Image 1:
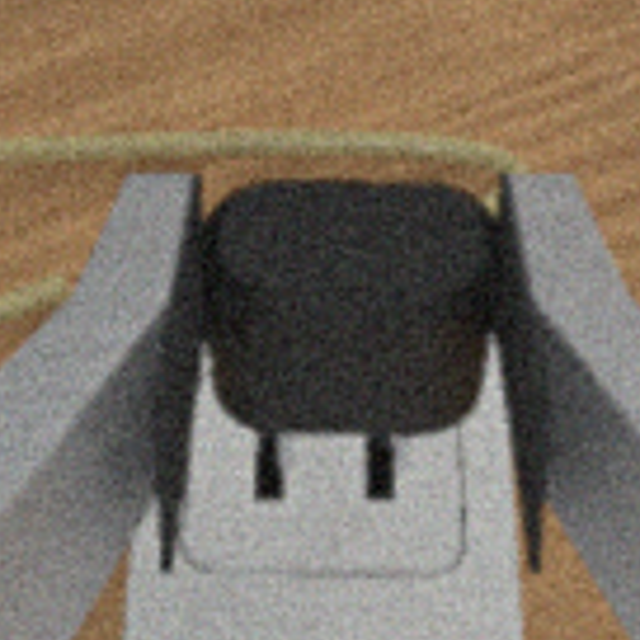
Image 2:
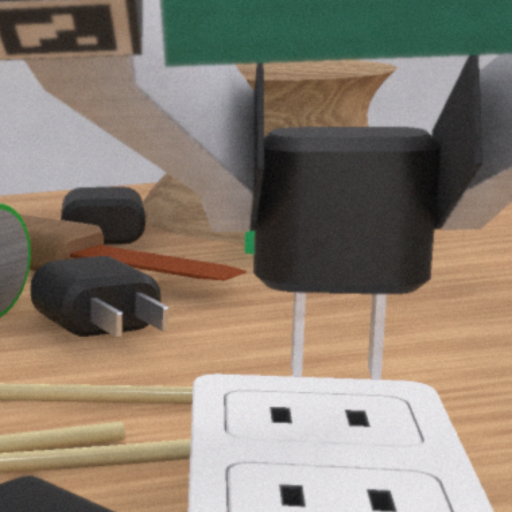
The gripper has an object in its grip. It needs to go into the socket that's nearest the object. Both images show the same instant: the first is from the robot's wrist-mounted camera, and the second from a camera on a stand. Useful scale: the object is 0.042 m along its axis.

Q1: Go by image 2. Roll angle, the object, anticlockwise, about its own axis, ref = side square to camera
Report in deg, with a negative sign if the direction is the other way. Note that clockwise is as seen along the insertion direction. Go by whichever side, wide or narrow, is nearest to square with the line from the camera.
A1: 6
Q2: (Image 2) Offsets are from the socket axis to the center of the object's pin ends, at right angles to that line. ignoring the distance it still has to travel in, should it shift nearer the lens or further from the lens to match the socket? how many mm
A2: further from the lens, 1 mm
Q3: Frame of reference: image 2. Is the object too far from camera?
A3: No
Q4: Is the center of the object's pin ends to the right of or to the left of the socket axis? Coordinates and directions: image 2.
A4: right
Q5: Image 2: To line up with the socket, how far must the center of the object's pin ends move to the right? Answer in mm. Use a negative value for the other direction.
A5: -2
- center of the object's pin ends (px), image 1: (344, 444)
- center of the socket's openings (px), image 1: (324, 466)
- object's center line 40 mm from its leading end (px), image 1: (352, 246)
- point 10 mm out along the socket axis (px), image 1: (325, 426)
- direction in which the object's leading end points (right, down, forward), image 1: [-0.02, 0.65, 0.76]
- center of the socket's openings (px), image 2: (318, 416)
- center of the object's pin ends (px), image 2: (334, 373)
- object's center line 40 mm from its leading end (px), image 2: (347, 141)
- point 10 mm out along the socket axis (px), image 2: (321, 362)
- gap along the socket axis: 8 mm
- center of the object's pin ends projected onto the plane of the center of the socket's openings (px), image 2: (332, 419)
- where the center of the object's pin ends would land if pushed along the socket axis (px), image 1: (342, 478)
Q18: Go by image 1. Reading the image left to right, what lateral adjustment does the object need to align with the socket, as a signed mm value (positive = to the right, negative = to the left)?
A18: -2 mm
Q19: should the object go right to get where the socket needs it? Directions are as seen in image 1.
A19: no
